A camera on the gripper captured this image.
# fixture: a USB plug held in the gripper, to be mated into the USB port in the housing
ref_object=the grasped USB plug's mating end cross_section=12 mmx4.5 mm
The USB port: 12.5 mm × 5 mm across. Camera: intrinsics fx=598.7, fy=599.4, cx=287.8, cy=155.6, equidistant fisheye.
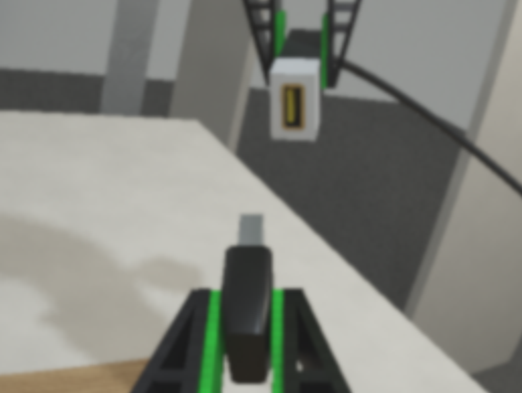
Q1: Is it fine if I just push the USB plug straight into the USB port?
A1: Not yet. Swing the USB plug's tail end 8° left, pivoting on its tip. Shift the USB plug 1 mm toward the camera. Then push it straight in.
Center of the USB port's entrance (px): (293, 107)
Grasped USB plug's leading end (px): (253, 238)
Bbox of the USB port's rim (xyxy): [284, 86, 301, 127]
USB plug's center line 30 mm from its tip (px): (246, 359)
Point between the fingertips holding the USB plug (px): (248, 313)
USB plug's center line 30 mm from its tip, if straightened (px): (220, 350)
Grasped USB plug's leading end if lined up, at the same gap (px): (255, 235)
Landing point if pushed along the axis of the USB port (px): (291, 109)
